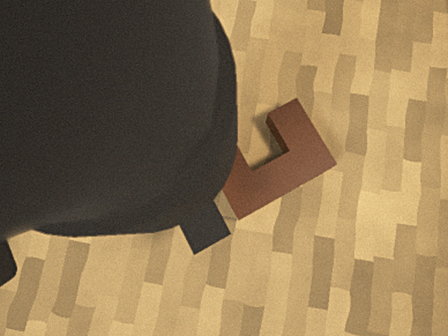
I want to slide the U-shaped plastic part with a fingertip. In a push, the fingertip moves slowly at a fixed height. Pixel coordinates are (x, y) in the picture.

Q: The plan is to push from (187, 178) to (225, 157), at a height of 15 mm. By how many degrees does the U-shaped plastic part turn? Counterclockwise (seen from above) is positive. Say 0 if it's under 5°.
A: -10
